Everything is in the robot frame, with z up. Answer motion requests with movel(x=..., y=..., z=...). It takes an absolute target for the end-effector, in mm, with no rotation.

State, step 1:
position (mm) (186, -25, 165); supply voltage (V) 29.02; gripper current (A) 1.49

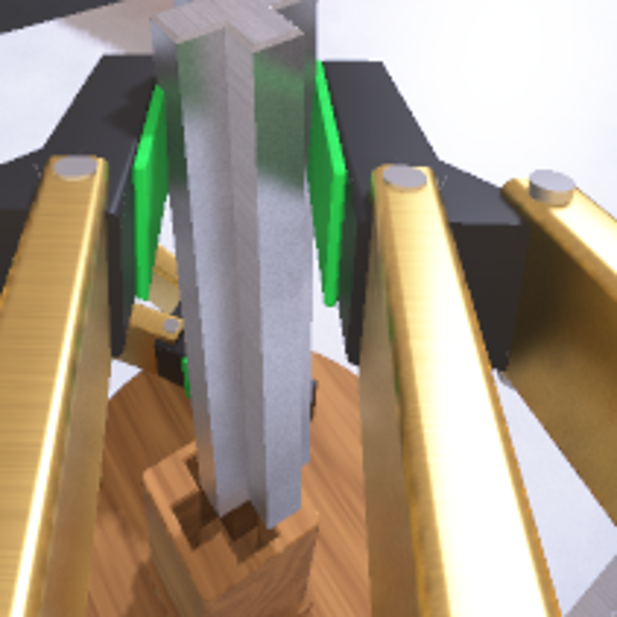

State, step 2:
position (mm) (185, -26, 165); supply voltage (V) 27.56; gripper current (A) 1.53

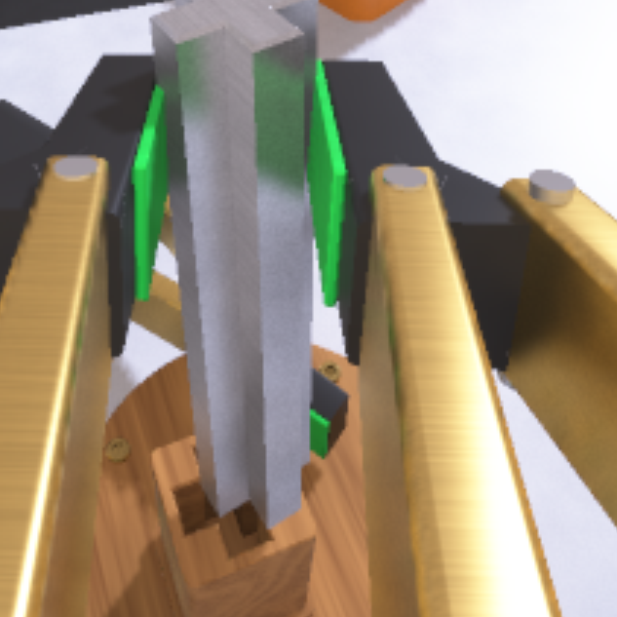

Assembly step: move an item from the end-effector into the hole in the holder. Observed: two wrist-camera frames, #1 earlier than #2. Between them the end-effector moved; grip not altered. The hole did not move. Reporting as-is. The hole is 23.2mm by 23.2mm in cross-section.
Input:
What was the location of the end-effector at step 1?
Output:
(186, -25, 165)
